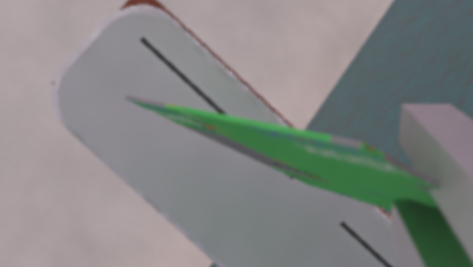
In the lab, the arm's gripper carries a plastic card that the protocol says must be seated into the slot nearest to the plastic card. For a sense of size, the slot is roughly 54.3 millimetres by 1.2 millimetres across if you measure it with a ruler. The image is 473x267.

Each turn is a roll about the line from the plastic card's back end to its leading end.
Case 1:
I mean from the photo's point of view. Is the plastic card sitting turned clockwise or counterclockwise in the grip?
clockwise
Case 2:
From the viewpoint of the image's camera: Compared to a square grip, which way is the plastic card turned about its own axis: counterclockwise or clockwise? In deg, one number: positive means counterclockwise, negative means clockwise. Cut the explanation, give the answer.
-31
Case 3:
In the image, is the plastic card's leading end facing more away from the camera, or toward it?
away
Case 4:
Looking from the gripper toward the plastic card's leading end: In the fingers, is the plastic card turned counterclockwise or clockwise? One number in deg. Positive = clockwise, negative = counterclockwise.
+31
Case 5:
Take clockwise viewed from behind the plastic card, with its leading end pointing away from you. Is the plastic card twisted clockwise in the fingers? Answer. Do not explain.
yes
